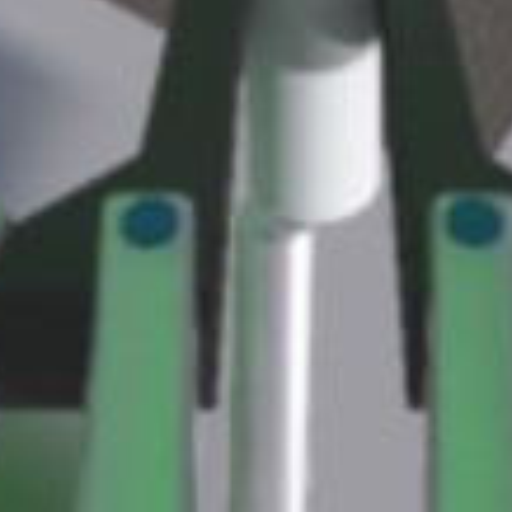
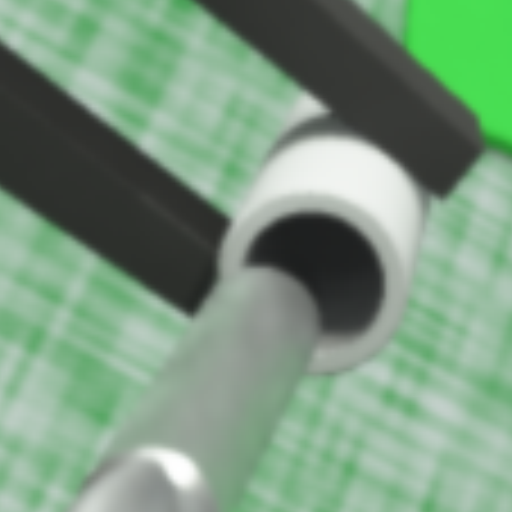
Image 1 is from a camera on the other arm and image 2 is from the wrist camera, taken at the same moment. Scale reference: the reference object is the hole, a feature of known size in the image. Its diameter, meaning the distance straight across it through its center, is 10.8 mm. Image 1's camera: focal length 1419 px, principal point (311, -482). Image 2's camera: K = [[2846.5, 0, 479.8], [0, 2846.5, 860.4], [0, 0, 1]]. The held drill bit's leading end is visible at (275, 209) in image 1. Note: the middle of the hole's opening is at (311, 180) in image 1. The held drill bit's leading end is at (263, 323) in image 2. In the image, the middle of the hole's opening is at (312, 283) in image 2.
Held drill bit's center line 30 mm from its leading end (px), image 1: (268, 452)
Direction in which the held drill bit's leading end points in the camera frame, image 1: [0.03, -0.99, -0.16]
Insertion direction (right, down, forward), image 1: [0.00, -0.98, -0.20]
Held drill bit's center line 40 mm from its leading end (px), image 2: (166, 489)
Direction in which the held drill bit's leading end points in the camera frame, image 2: [0.08, -0.42, 0.90]
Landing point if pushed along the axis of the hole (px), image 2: (266, 314)
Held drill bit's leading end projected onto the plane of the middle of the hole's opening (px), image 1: (274, 187)

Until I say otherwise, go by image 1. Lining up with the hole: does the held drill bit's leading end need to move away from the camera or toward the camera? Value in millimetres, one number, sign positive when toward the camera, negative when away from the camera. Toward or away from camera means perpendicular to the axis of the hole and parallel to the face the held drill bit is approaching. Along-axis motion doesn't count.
-1.1

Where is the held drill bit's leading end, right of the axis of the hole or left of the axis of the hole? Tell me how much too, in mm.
Left, 4.0 mm

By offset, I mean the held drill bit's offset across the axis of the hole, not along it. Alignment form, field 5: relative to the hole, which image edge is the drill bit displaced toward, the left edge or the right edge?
Left edge

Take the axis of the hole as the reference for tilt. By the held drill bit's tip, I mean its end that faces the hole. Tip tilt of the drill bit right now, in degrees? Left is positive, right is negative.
-1.6°

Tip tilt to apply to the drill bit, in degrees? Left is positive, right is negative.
+1.6°

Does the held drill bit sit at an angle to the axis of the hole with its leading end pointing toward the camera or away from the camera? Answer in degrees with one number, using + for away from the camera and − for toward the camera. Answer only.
1.9

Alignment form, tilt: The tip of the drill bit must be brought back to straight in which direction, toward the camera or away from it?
The tip must be brought back 1.9° toward the camera.

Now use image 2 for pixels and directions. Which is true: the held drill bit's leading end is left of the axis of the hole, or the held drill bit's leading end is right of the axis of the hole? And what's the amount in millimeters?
Left, 3.4 mm

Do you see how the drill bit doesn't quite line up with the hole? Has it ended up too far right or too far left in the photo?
It's ended up too far left.
